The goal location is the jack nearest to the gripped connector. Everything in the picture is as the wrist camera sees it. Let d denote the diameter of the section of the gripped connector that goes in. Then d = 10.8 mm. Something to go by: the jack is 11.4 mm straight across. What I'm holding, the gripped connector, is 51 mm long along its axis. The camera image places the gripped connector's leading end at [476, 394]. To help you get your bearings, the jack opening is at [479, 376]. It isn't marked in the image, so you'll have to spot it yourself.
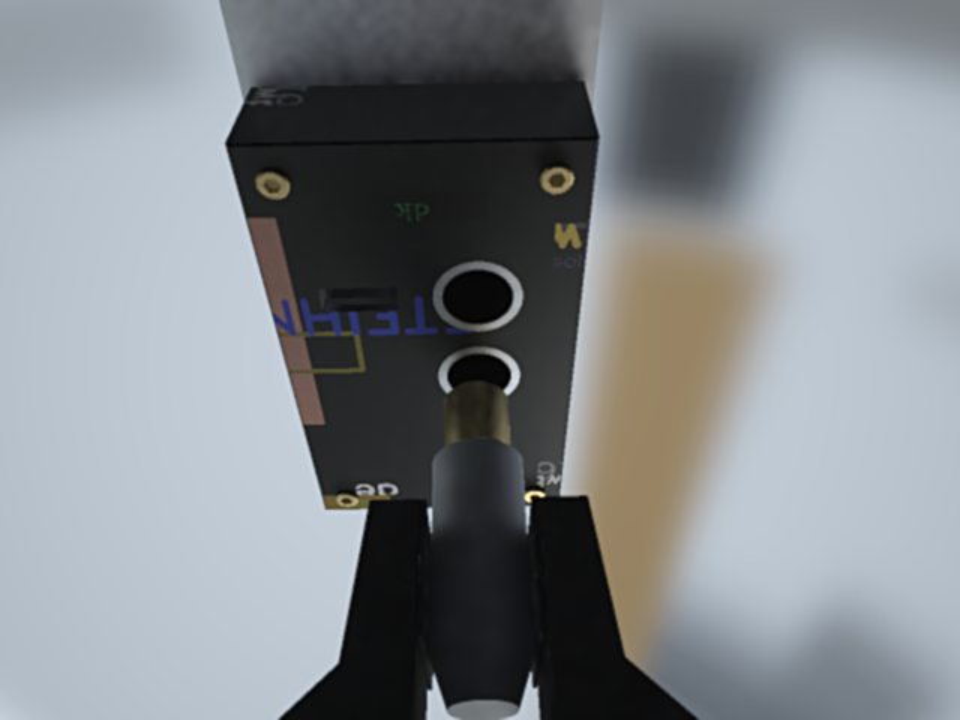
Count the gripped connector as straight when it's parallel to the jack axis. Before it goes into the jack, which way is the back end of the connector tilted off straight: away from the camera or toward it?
The back end is tilted 5° away from the camera.

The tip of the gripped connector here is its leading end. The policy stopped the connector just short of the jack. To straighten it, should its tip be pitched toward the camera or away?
Its tip should be pitched away from the camera.

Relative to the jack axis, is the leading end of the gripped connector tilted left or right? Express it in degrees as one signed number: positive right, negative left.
0
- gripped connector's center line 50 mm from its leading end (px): [483, 704]
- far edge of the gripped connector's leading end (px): [476, 407]
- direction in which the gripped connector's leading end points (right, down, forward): [-0.02, -0.76, 0.65]
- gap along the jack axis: 3.8 mm
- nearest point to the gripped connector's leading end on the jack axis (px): [479, 392]
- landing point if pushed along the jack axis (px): [476, 378]
